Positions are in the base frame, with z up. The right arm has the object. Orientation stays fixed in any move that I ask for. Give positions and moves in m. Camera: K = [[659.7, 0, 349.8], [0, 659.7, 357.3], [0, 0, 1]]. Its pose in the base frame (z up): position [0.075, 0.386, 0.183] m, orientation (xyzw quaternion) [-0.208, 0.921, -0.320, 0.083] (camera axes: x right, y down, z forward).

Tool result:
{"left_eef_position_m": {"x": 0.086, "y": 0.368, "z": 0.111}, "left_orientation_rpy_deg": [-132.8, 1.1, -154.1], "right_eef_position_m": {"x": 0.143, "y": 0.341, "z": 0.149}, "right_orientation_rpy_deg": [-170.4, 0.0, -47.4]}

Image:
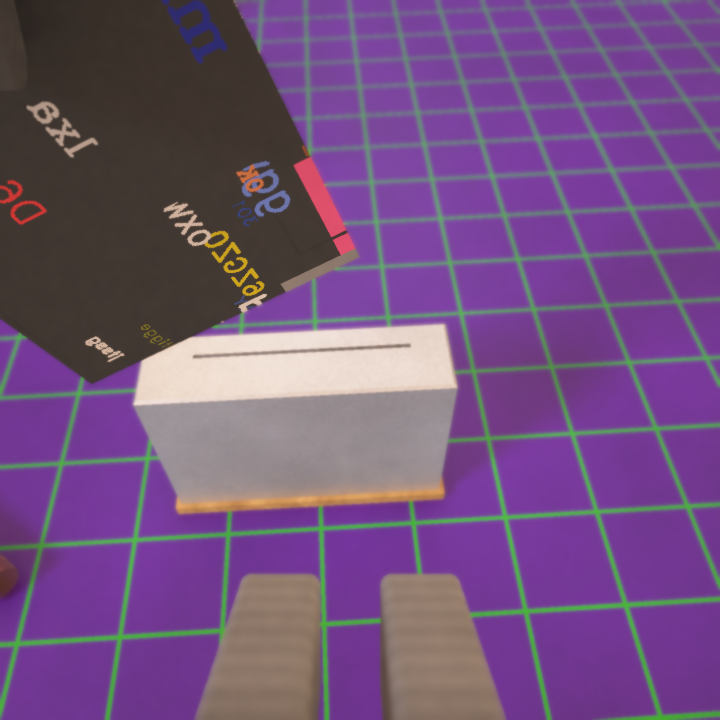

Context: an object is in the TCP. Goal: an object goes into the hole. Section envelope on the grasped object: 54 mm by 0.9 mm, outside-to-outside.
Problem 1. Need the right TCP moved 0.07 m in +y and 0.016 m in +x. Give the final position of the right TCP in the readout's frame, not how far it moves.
{"x": 0.159, "y": 0.411, "z": 0.149}
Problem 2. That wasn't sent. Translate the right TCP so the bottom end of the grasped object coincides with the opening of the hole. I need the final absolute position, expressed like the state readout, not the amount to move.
{"x": 0.145, "y": 0.314, "z": 0.110}
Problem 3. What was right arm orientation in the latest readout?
[-170.4, 0.0, -47.4]
